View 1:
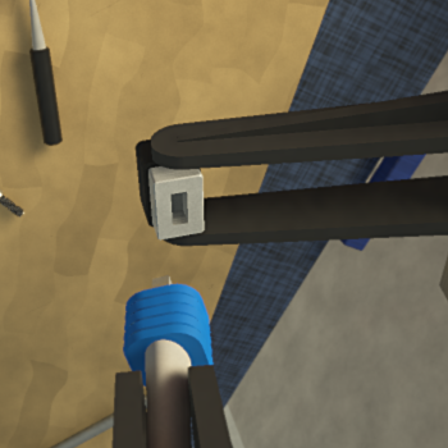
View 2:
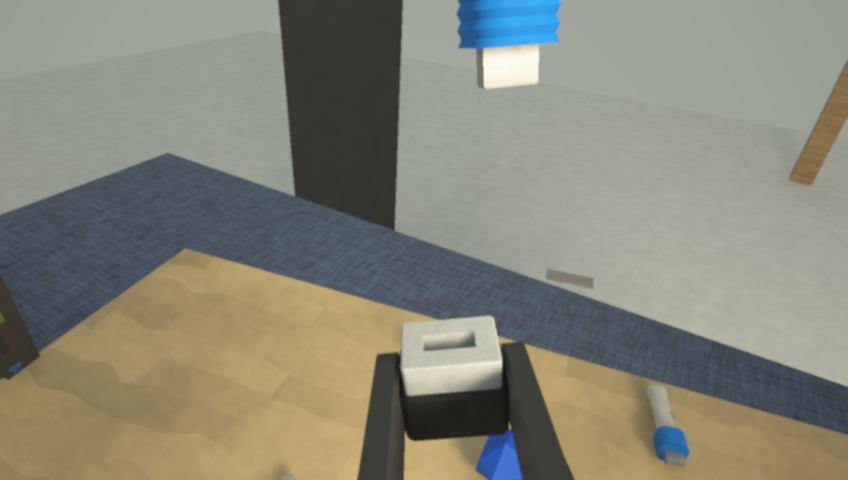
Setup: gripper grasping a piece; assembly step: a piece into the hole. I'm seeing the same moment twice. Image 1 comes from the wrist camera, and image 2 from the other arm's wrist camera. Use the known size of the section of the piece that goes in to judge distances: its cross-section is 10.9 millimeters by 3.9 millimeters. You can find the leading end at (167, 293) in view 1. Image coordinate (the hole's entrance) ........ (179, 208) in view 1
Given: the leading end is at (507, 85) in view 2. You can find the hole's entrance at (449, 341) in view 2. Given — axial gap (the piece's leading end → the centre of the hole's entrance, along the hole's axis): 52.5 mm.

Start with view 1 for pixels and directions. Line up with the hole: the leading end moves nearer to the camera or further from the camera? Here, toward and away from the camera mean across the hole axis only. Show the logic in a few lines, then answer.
View 1: leading end at (167, 293), hole at (179, 208)
View 2: leading end at (507, 85), hole at (449, 341)
Let g be the gap along the axis, d the offset away from view 1's camera, and s the offset to the right in view 1
s ≈ -10.6 mm
In view 1 it looks 16.9 mm out along the axis: 0.61 g + 0.79 d + 0.03 s = 16.9
In view 2 it looks 47.3 mm out along the axis: 0.71 g - 0.15 d - 0.69 s = 47.3
Solving: g = 52.4 mm, d = -18.6 mm
=> further
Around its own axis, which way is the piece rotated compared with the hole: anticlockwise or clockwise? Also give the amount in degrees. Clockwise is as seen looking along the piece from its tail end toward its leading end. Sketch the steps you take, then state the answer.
Across its leading end, its midline runs from (159, 295) to (175, 291)
Matched to the hole, that would run from (159, 293) to (175, 293)
So it's rolled about 13° anticlockwise
=> anticlockwise, 13 degrees
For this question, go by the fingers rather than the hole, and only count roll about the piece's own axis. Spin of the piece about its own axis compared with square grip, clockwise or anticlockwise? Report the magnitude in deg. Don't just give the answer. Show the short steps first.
Across its leading end, its midline runs from (159, 295) to (175, 291)
Square in the fingers, that would run from (159, 293) to (175, 293)
So it's rolled about 13° anticlockwise
=> anticlockwise, 13 degrees
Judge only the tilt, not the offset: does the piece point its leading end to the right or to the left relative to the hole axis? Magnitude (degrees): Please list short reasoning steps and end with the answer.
Leading end at (167, 293)
30 mm back along its center line: (168, 397)
If it were straight, that would be at (200, 397)
The difference has a component of 29.3 px to the left
At about 5.19 px/mm, that's 29.3 / 5.19 = 5.6 mm
Its tail end leans asin(5.6 / 30) = 11° that way, so its leading end points to the right
=> right, 11 degrees
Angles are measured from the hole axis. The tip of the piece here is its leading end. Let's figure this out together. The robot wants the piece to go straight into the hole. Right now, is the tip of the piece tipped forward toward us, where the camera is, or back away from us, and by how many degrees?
Back away from us, 4 degrees.
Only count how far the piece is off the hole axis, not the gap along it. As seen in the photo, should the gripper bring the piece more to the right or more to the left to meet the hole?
It should bring it more to the right.
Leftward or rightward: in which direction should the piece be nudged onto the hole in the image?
Rightward
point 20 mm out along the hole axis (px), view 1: (195, 248)
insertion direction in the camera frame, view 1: [-0.14, -0.61, 0.78]
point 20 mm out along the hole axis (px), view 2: (442, 271)
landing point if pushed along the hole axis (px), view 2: (508, 294)
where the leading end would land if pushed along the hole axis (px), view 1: (129, 173)
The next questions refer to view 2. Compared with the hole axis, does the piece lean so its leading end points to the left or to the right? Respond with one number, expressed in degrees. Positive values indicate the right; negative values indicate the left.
-1
